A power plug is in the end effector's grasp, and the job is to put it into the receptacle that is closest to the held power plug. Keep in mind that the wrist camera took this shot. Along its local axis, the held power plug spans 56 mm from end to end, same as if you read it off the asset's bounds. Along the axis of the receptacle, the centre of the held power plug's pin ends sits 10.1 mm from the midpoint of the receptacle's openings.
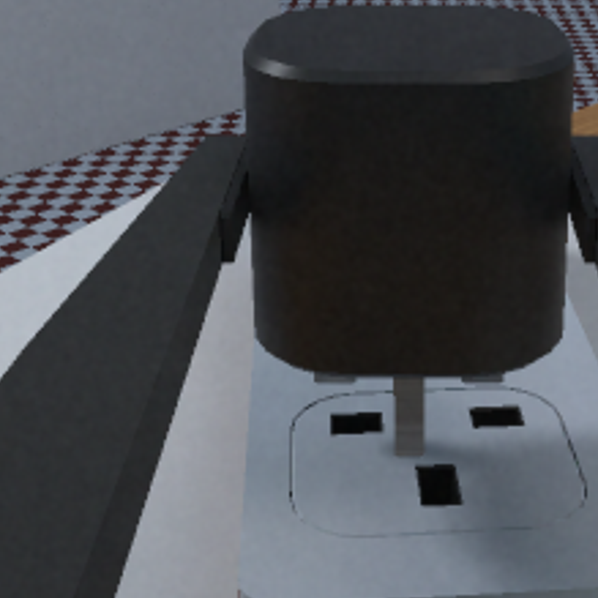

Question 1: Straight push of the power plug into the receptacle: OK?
Not yet. Roll the power plug 4.9° counterclockwise, as seen from its back end. Move the power plug 4 mm right and 5 mm away from the camera. Then slide it straight in.
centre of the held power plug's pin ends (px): (409, 412)
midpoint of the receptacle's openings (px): (433, 454)
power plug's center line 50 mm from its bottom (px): (409, 78)
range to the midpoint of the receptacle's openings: 19.4 cm
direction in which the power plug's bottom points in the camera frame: [0.00, 0.95, 0.31]
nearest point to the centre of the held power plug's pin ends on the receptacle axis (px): (433, 395)
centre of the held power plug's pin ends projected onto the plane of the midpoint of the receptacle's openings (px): (409, 473)
